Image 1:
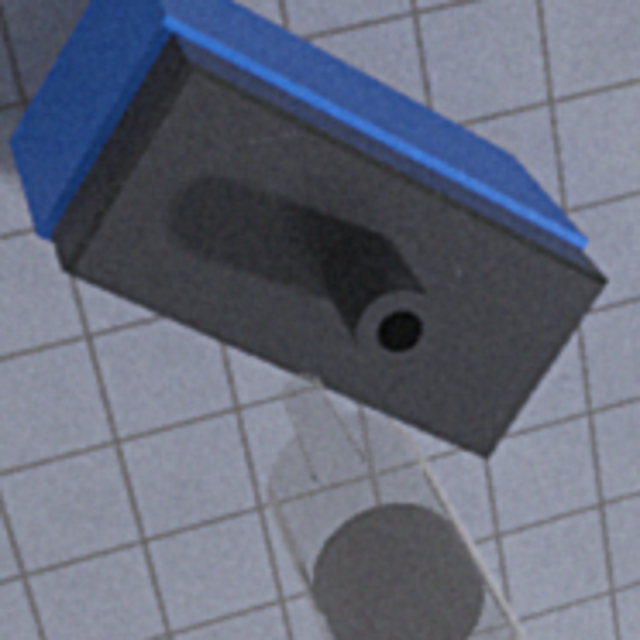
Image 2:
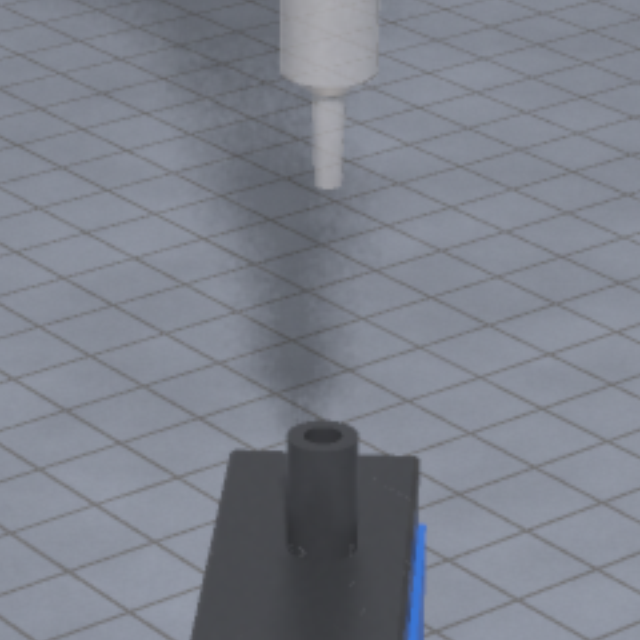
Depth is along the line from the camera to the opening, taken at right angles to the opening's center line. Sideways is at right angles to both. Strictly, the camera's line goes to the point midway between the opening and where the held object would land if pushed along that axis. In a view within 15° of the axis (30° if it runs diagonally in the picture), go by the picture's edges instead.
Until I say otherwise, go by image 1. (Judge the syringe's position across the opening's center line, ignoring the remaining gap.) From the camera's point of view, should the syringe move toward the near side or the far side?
Toward the far side.
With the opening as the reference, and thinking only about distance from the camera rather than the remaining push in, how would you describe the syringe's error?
Closer to the camera than the target
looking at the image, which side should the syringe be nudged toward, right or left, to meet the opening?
right
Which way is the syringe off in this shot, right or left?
It's off to the left.
